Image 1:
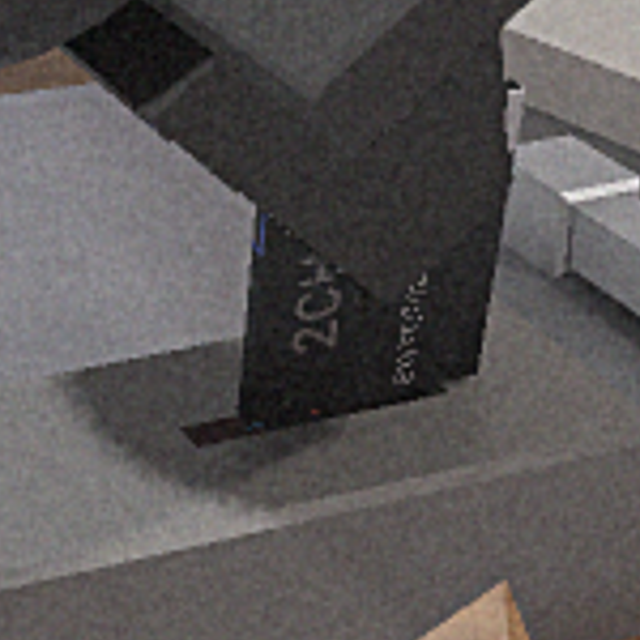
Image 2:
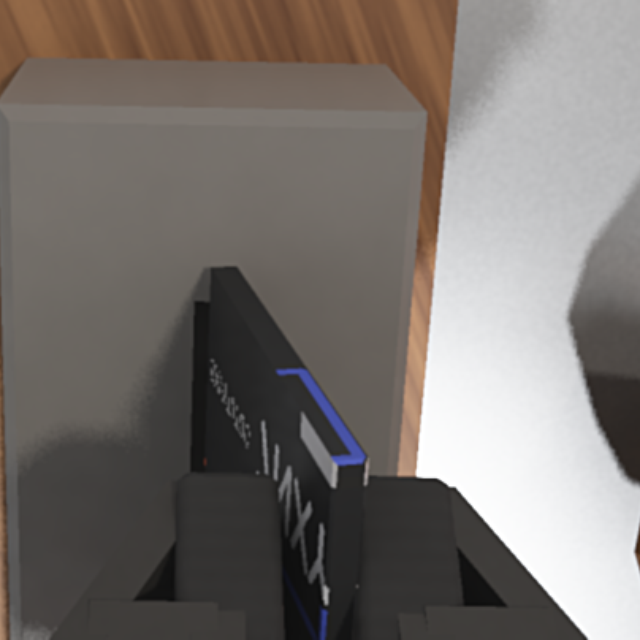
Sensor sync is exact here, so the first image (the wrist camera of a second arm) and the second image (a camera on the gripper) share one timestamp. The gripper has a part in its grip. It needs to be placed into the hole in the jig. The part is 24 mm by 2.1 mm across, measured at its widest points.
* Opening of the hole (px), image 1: [315, 410]
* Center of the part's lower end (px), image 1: [358, 396]
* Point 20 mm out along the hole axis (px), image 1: [320, 214]
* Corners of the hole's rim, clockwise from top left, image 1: [178, 427], [428, 374], [449, 393], [196, 447]
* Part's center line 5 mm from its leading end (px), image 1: [363, 354]
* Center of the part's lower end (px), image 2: [218, 402]
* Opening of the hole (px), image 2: [214, 447]
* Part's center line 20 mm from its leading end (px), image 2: [284, 532]
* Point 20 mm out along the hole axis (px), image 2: [221, 579]
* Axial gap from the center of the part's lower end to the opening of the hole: 0.06 cm
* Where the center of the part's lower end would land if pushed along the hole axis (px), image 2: [218, 399]
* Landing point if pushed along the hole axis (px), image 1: [358, 402]

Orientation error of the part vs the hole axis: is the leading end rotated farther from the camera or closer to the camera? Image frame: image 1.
Farther

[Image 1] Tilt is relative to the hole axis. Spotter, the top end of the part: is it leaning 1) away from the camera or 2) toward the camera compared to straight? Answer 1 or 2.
2

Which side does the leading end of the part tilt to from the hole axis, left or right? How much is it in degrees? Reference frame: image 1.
4 degrees left

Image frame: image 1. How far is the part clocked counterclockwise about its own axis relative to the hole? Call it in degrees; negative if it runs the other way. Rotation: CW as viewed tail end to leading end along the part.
0

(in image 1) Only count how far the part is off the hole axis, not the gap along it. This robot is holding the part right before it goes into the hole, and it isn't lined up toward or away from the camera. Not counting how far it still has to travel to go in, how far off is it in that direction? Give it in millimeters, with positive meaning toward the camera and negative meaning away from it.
-1.9 mm

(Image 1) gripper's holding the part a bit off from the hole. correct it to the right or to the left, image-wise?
to the left

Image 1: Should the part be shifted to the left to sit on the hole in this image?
Yes

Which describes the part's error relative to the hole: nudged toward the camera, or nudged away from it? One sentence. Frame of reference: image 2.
It's nudged toward the camera.
